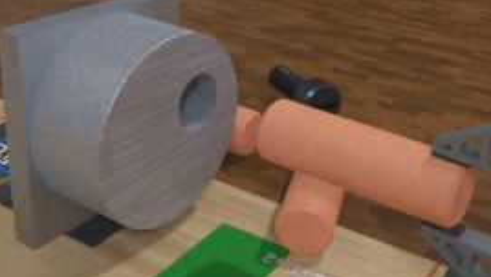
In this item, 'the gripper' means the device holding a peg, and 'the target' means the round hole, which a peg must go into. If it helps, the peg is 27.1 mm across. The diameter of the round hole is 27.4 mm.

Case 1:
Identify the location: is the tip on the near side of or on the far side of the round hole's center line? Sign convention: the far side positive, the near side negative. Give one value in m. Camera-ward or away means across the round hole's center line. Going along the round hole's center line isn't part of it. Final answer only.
0.0001
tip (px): (272, 127)
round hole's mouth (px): (198, 102)
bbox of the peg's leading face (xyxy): [256, 102, 287, 153]
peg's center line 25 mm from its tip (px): (321, 145)
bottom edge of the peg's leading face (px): (263, 153)
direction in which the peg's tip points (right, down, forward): [-0.84, -0.23, 0.49]
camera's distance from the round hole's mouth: 33.3 cm
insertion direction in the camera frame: [-0.84, -0.23, 0.49]
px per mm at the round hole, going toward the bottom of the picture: 2.2
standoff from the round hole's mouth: 0.0414 m
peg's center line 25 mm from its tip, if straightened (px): (321, 145)
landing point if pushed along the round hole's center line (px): (198, 102)
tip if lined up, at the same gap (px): (272, 128)
